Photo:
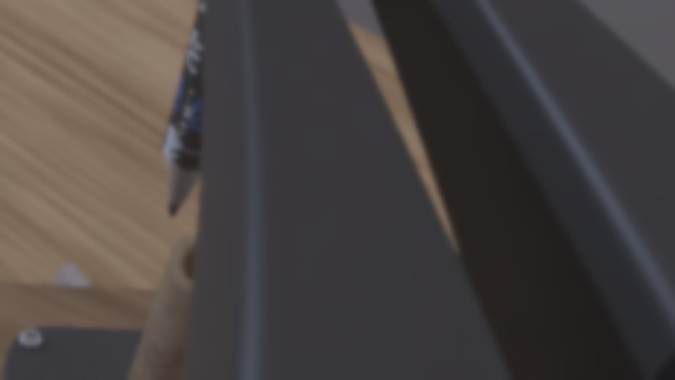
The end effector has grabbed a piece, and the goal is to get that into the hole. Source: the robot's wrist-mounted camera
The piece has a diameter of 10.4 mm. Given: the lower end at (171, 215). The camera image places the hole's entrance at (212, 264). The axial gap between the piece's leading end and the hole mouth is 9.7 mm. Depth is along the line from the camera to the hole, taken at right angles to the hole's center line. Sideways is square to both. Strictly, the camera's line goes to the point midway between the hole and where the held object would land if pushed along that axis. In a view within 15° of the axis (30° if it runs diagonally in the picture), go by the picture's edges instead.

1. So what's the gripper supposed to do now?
Swing the piece's top 7° away from the camera, pivoting on its lower end. Shift the piece 10.3 mm right and 0.6 mm toward the camera. Then guide it straight in.
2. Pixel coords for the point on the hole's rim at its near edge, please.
(205, 286)
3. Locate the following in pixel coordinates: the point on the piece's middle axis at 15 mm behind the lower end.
(185, 168)
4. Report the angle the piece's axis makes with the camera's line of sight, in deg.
36
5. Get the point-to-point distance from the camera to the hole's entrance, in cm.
24.3 cm
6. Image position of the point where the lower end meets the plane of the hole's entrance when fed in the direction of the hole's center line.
(161, 248)
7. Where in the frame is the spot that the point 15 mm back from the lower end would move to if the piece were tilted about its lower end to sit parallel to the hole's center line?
(187, 161)
